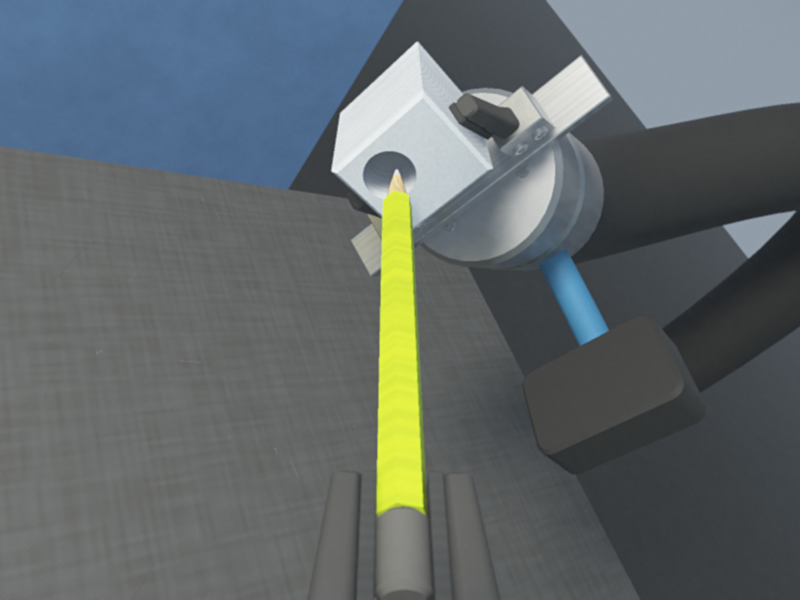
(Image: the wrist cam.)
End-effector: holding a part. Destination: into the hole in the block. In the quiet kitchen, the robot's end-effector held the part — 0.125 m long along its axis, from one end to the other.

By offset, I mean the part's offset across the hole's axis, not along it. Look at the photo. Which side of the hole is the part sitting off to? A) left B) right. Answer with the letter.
B

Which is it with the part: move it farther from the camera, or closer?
Move it farther from the camera, 2.7 mm.

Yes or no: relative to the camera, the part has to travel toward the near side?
No
